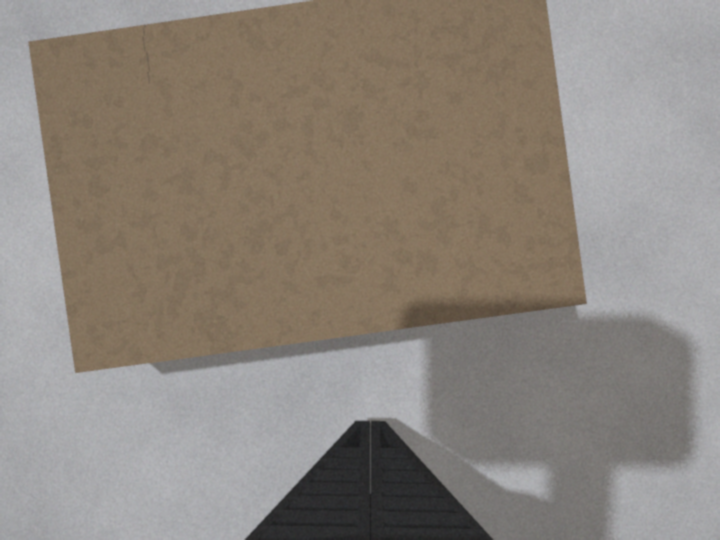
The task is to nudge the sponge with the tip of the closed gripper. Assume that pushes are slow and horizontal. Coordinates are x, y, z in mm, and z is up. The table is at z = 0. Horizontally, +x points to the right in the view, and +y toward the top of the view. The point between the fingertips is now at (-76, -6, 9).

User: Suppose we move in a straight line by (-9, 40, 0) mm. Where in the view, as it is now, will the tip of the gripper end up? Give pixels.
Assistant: (331, 261)

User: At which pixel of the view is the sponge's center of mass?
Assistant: (313, 182)

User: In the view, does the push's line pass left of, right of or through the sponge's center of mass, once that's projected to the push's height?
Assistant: Through it

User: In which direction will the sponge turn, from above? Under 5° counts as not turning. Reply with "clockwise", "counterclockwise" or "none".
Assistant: none
